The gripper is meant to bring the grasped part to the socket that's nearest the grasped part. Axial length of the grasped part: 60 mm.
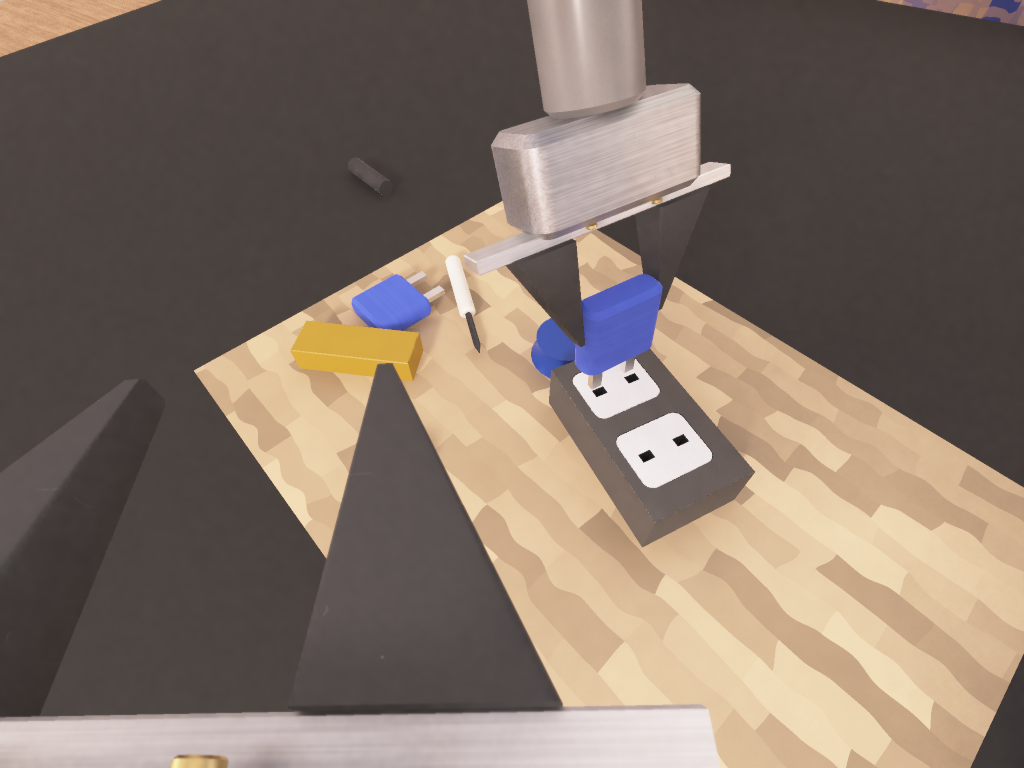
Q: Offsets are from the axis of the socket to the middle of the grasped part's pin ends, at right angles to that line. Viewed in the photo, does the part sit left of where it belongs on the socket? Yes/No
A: Yes

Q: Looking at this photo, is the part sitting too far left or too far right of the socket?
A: It's sitting too far left.

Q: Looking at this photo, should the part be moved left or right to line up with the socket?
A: It should be moved right.

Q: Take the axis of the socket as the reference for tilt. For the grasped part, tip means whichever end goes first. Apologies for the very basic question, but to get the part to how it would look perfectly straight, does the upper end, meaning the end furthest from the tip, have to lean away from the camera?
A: No

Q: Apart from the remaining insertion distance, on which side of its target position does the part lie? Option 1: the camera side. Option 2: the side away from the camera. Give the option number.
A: 1

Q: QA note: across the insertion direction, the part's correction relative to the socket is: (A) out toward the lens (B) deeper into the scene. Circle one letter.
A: B

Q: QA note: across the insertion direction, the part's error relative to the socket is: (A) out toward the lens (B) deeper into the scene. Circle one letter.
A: A

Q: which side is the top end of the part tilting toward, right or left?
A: left

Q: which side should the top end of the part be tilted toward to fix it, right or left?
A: right

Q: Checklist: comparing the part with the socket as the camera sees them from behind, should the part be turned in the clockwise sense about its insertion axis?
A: Yes

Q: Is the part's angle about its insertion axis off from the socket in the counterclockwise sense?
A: Yes.
